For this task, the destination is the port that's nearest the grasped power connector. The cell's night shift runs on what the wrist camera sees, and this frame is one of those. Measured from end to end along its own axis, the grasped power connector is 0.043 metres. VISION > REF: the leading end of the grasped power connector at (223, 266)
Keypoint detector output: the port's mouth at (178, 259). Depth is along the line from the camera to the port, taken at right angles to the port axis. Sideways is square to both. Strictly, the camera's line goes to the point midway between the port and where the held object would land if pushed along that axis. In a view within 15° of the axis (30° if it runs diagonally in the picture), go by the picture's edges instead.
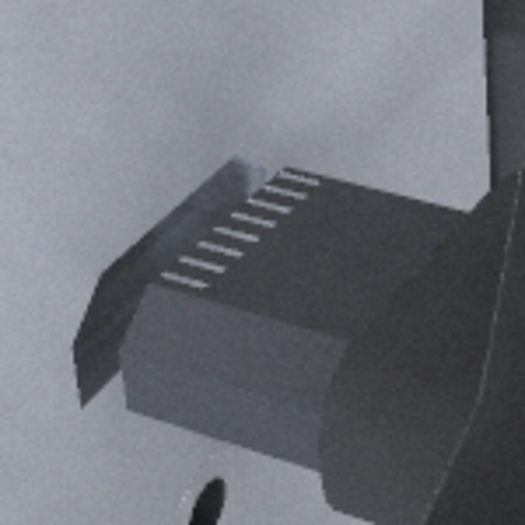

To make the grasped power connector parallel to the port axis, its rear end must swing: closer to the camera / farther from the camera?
Farther
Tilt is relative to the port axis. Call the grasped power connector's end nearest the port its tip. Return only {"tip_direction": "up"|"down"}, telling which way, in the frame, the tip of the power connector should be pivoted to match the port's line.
{"tip_direction": "down"}
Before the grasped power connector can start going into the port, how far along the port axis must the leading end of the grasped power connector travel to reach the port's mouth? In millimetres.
3.7 mm
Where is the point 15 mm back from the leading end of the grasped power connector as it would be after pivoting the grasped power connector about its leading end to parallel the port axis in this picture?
(411, 308)
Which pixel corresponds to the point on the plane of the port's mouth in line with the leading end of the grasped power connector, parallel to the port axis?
(179, 256)
